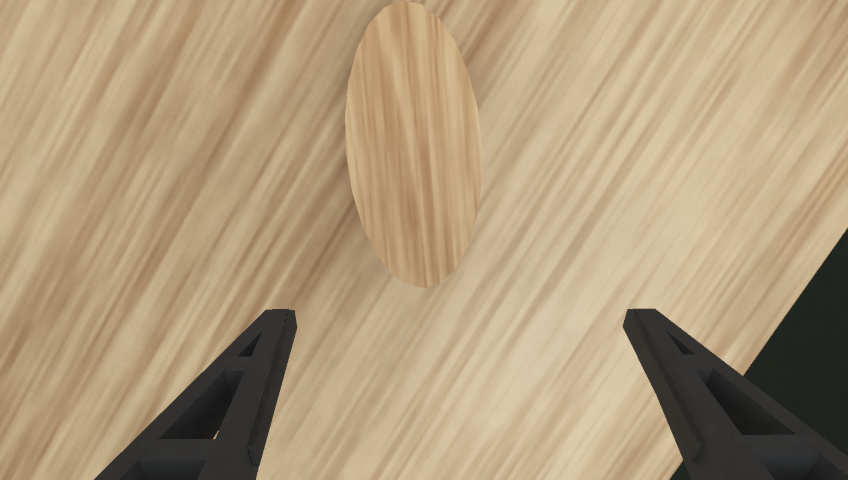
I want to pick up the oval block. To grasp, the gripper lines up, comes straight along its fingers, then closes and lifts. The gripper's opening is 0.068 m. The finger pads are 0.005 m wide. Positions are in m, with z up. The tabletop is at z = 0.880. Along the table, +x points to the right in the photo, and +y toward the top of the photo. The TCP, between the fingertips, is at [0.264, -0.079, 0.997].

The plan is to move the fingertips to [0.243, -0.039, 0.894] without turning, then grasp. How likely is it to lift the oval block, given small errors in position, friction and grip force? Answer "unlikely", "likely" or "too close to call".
too close to call
